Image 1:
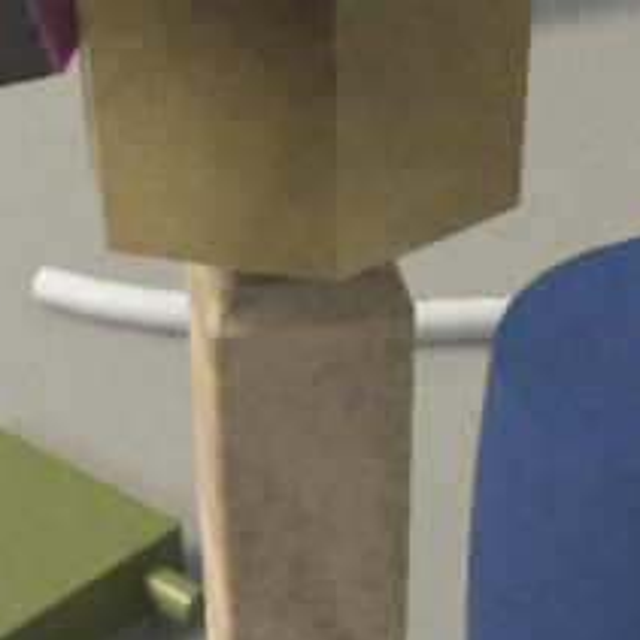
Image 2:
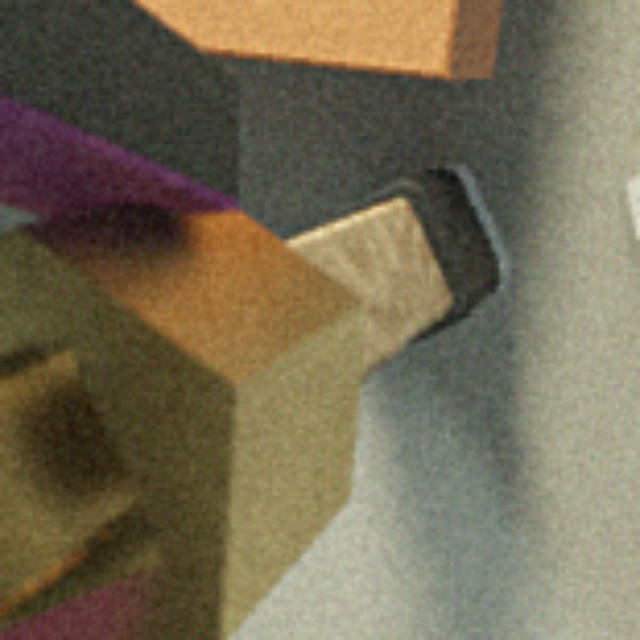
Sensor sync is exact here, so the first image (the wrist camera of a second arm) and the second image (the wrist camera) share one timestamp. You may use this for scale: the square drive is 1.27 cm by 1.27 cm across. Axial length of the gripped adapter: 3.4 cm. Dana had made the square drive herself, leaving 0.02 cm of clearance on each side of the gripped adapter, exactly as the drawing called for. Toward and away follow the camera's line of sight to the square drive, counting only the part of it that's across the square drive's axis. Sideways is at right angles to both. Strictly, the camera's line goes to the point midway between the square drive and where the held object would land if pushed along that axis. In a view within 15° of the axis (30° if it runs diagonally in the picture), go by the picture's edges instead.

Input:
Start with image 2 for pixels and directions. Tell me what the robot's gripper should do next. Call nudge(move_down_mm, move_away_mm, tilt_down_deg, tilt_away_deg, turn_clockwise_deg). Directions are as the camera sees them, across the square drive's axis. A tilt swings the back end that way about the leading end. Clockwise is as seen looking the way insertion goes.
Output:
nudge(0.0, 0.0, 0, 0, 0)
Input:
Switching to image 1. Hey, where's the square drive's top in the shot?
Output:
(295, 246)
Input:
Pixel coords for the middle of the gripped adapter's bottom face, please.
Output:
(295, 179)
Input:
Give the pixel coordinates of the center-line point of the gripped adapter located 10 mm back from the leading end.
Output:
(292, 12)
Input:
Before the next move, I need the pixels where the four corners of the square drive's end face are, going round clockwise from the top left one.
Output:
(200, 217), (364, 199), (397, 278), (222, 297)
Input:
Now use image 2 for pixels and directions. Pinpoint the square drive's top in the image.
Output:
(210, 372)
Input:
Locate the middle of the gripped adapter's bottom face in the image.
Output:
(193, 383)
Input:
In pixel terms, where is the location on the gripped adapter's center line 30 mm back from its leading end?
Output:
(38, 474)
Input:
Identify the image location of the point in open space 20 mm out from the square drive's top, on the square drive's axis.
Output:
(120, 424)
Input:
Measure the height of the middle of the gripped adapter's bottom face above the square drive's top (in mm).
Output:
4.4 mm
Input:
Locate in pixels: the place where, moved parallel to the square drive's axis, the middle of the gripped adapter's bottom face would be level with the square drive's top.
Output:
(211, 373)
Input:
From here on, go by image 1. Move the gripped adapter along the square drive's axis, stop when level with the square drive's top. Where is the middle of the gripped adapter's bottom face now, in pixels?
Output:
(296, 246)
